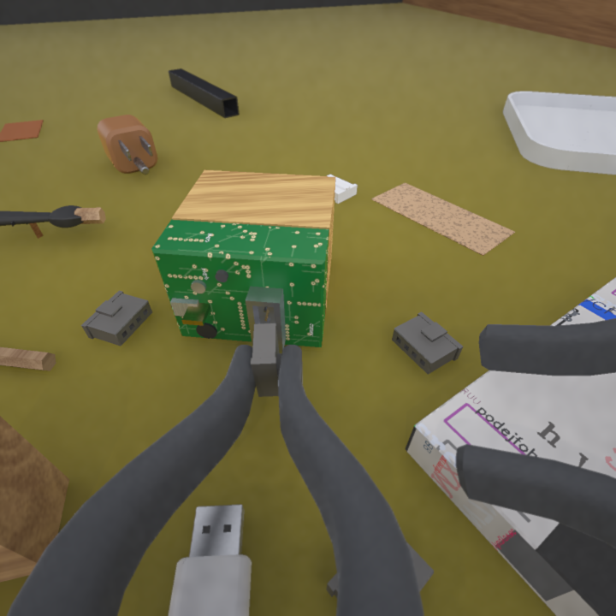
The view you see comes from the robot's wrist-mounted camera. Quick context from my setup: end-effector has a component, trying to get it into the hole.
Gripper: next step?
Tilt the component's tail end 10° to the left and 5° nearer to the camera, pivoting on its leading end. Move the component 2 mm to the left. Then push it straight in.
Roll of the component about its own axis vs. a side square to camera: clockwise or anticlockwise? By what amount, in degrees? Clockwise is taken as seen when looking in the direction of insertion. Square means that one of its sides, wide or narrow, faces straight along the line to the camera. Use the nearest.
6° anticlockwise
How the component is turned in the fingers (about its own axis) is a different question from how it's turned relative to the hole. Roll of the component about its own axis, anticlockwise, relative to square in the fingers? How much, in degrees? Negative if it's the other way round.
0
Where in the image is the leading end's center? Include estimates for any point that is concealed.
(267, 340)
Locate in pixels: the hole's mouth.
(265, 327)
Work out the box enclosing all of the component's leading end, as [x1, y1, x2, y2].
[254, 322, 279, 356]
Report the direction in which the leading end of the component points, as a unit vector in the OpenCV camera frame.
[-0.04, -0.79, 0.61]
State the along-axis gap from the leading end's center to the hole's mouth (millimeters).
5
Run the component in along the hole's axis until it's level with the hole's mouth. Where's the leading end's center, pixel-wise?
(270, 329)
